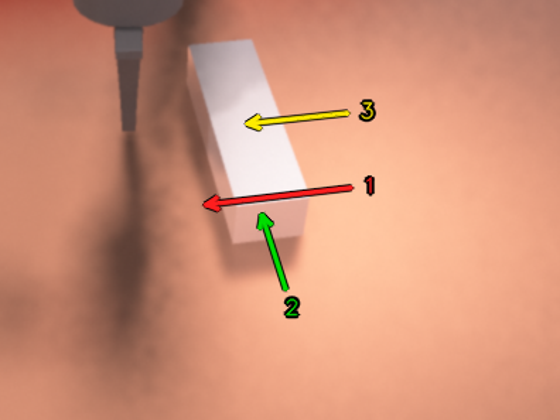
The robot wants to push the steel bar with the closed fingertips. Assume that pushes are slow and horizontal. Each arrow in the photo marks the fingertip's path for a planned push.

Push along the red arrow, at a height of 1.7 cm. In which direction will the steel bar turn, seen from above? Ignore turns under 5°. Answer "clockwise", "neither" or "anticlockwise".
clockwise
